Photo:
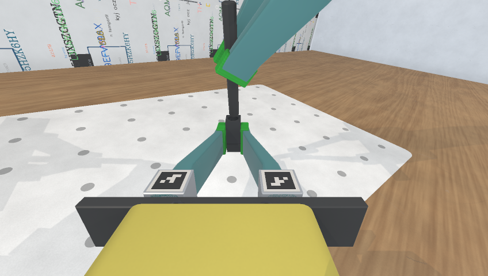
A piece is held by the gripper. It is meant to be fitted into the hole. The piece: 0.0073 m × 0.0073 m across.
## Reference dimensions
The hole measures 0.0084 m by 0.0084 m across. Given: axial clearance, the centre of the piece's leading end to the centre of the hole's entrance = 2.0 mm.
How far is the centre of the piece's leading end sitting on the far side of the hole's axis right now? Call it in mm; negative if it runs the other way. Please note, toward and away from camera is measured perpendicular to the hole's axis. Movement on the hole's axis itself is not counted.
2.9
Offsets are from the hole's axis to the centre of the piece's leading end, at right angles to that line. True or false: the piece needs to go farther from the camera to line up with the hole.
False
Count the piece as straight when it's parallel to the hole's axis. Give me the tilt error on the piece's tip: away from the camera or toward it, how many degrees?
Away from the camera, 15°
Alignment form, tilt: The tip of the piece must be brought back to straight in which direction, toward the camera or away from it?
The tip must be brought back 15° toward the camera.
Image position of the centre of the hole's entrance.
(233, 118)
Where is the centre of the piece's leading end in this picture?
(234, 114)
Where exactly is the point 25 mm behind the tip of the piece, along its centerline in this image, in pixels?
(232, 87)
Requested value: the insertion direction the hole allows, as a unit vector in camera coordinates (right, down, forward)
[0.00, 0.84, 0.54]
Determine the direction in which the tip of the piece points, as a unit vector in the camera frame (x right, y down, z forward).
[0.00, 0.67, 0.74]
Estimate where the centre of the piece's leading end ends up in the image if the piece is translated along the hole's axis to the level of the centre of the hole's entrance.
(234, 116)
